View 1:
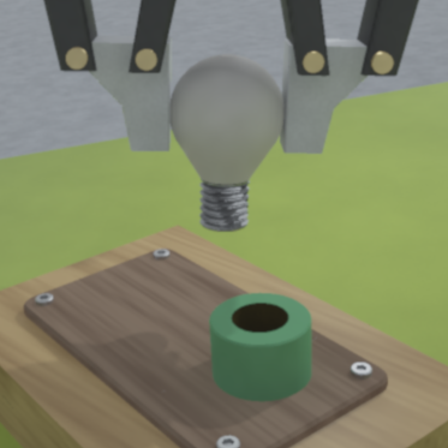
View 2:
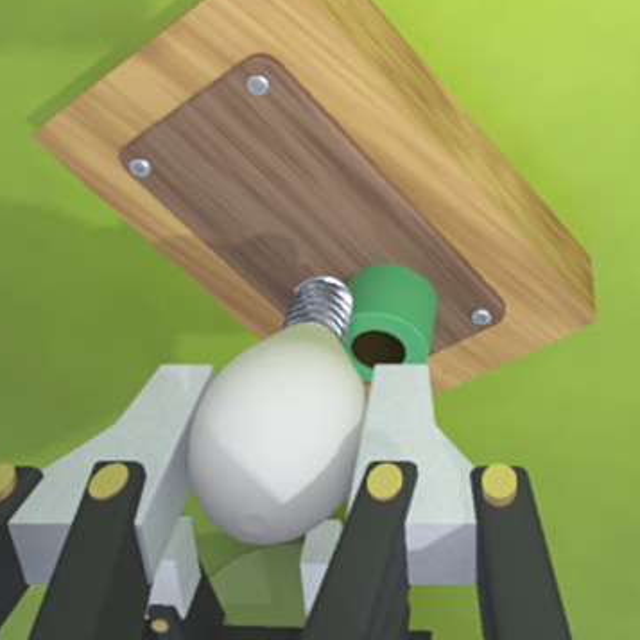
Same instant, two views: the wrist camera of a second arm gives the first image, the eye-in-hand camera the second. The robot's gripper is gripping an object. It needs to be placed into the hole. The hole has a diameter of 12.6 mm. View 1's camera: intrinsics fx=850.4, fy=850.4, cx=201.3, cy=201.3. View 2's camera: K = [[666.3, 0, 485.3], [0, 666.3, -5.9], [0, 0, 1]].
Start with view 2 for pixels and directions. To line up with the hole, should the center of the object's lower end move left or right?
right
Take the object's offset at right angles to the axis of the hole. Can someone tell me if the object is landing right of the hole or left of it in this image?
It's landing left of it.
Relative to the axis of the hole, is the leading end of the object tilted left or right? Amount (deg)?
left, 3°
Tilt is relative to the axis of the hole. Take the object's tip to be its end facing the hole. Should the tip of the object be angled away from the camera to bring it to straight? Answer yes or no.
no
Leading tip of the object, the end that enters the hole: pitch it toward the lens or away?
Toward the lens
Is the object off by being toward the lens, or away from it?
Toward the lens, 23.4 mm.
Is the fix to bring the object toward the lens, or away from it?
Away from the lens, 23.4 mm.
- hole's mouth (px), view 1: (260, 317)
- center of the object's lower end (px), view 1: (223, 224)
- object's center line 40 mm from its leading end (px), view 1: (228, 58)
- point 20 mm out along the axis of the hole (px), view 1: (257, 234)
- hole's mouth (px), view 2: (378, 350)
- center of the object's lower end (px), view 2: (324, 299)
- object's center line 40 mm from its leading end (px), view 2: (256, 518)
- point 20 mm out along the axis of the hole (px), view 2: (355, 440)
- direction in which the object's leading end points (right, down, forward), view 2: [0.00, -0.31, 0.95]
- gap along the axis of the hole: 10.6 mm
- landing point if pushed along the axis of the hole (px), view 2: (339, 258)
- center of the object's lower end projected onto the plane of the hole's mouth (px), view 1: (225, 262)
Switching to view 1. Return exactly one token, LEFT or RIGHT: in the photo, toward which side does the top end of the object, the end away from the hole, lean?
RIGHT
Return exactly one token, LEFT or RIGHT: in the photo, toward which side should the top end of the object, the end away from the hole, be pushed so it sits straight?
LEFT
